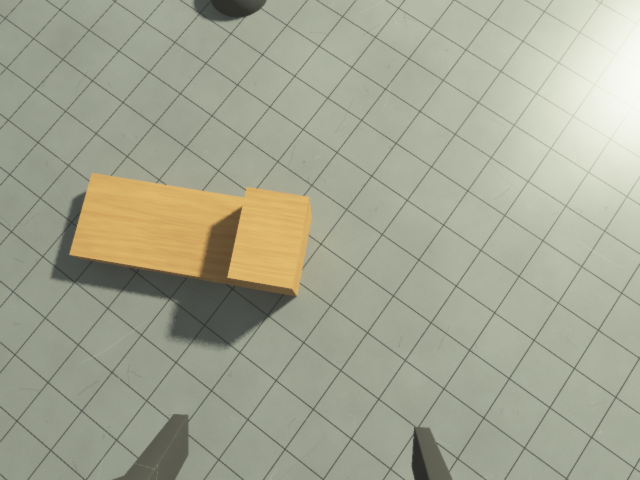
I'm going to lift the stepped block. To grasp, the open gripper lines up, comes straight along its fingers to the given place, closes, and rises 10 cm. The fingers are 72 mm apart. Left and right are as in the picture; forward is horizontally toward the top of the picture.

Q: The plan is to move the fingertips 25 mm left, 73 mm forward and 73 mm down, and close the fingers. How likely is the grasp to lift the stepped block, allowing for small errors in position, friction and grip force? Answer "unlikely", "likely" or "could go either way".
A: unlikely

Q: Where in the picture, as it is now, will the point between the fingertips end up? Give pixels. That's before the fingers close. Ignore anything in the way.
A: (259, 256)

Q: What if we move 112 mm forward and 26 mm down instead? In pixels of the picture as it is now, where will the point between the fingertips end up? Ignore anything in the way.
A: (306, 144)

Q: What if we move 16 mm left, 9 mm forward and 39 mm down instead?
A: (266, 401)
